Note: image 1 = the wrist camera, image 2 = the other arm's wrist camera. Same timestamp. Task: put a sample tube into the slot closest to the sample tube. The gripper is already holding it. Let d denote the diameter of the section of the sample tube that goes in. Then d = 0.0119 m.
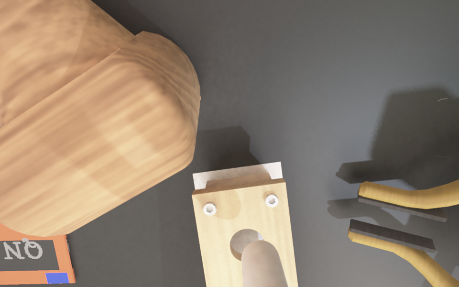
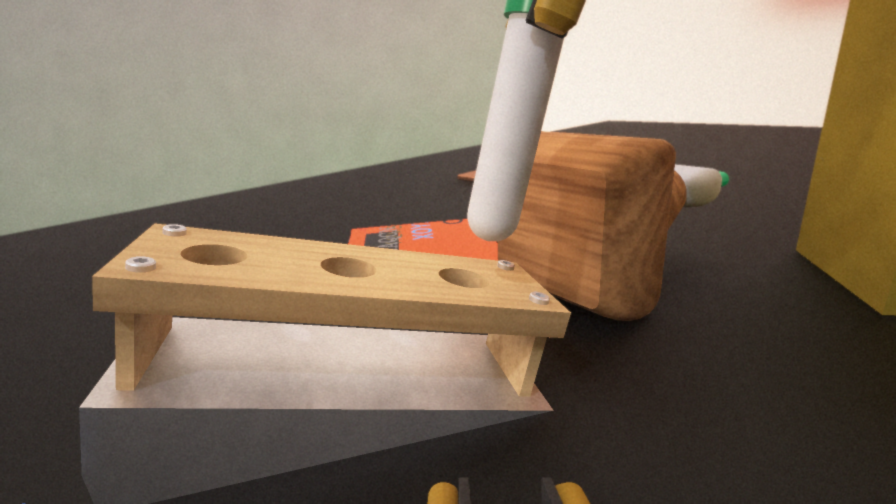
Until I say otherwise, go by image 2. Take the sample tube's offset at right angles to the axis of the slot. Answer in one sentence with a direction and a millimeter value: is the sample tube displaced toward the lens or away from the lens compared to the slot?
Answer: It is displaced 2 mm toward the lens.
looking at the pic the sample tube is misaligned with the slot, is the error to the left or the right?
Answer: to the right
